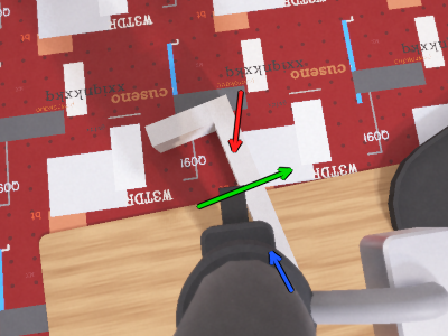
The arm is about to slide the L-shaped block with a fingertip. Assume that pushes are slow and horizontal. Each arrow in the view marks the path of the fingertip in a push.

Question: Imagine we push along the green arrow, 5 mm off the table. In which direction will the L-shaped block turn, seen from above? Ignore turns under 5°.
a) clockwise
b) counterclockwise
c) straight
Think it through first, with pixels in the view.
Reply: The push goes from (198, 206) to (289, 170).
In the view, it goes mostly right.
The center of mass is at (232, 170).
The push's line passes below the center of mass.
Pushing right, below the center of mass, turns it counterclockwise.
Answer: b
